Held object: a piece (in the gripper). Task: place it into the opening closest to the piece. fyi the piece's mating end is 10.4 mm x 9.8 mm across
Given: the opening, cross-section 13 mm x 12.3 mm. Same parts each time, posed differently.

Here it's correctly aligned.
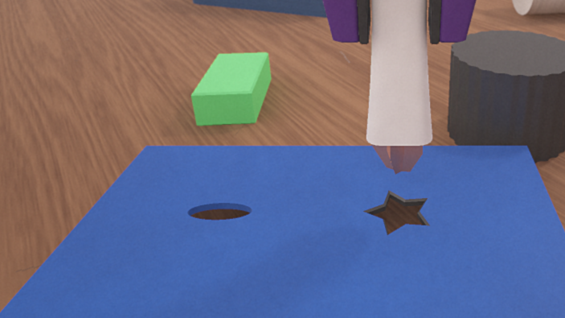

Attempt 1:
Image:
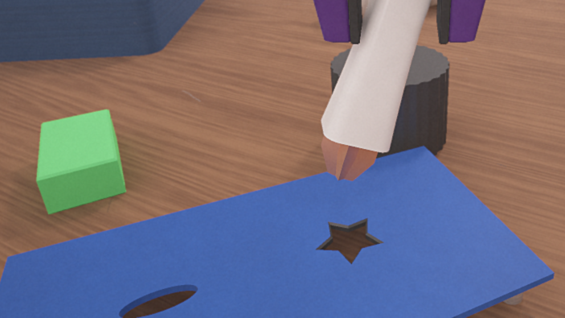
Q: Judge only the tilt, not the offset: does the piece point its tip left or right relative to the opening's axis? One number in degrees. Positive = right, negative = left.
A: -20.0
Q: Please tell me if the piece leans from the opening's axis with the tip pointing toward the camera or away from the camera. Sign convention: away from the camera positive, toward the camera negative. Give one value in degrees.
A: -7.7
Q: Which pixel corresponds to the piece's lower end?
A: (340, 175)
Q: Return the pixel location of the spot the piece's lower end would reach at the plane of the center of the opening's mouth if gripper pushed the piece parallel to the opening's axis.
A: (345, 255)

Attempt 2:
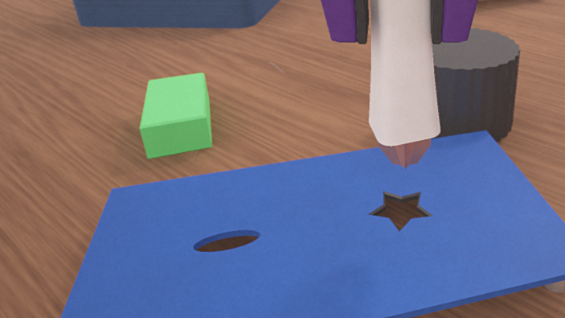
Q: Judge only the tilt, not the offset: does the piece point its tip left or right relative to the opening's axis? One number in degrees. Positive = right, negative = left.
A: +1.3
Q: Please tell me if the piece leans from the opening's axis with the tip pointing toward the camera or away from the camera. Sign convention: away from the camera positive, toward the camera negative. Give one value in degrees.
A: +2.7
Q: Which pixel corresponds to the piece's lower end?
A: (405, 161)
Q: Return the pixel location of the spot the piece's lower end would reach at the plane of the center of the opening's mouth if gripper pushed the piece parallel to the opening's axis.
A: (405, 223)
